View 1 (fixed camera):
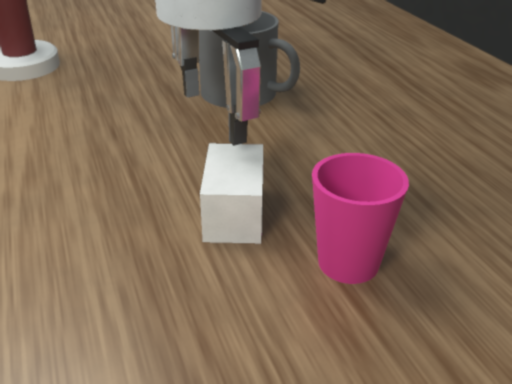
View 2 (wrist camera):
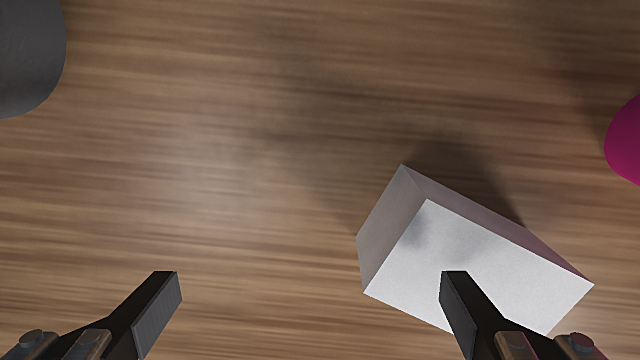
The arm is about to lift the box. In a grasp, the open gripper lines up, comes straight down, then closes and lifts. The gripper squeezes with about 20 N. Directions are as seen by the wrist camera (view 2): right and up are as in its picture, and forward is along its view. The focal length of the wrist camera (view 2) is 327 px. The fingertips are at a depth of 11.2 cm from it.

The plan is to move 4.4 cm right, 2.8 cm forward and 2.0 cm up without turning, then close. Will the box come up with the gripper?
No
